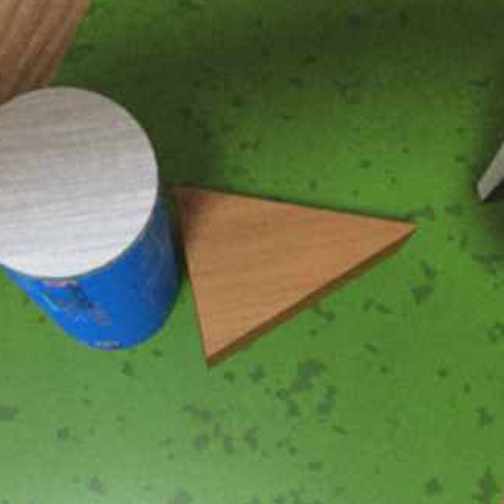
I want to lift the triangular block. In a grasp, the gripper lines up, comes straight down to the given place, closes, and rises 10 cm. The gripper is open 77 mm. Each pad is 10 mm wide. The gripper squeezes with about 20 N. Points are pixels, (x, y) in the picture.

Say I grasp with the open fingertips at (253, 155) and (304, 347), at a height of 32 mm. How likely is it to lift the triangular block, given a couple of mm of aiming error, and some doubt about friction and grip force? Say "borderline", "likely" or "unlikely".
likely
